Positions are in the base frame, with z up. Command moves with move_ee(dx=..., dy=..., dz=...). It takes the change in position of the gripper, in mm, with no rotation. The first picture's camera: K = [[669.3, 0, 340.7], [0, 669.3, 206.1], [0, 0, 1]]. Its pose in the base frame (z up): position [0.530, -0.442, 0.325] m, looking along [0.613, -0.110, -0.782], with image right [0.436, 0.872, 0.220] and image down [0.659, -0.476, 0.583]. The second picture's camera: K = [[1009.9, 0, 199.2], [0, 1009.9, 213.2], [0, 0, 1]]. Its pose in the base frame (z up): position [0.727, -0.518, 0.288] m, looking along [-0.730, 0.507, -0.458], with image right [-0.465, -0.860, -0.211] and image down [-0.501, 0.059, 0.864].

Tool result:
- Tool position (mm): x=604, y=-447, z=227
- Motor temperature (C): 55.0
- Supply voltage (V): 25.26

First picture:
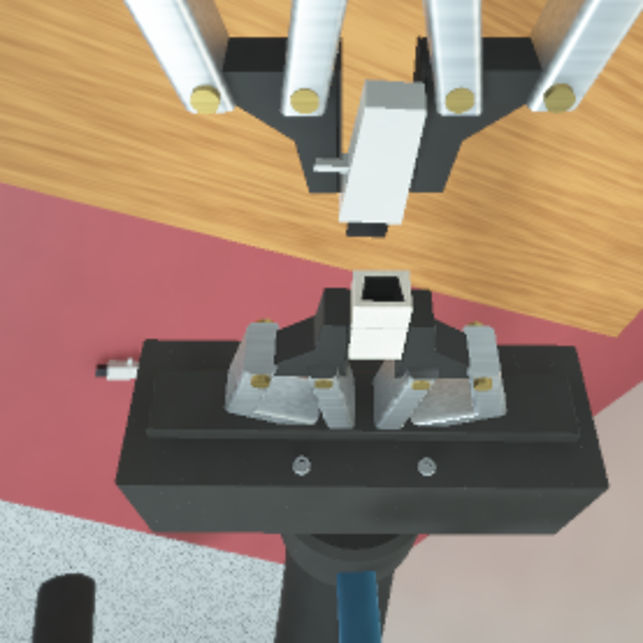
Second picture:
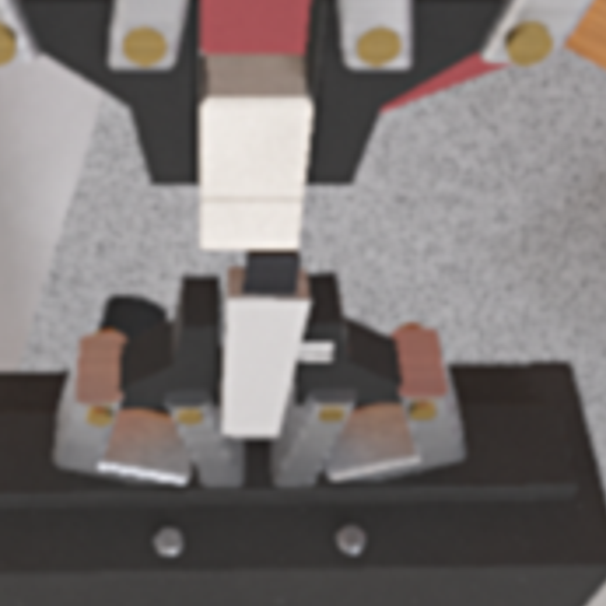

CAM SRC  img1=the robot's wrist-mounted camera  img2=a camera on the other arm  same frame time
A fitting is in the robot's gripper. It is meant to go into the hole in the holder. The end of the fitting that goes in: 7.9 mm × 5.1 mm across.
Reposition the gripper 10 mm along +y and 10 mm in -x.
move_ee(dx=-10, dy=10, dz=0)
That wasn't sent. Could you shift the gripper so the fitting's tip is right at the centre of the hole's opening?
move_ee(dx=13, dy=-3, dz=4)
